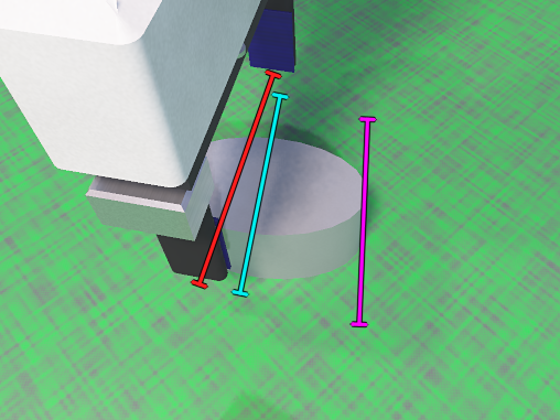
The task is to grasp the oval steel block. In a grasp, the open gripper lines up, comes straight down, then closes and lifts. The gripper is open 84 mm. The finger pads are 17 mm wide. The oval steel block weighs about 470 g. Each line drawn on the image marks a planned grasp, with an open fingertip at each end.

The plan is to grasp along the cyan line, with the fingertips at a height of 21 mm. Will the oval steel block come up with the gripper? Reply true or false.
true
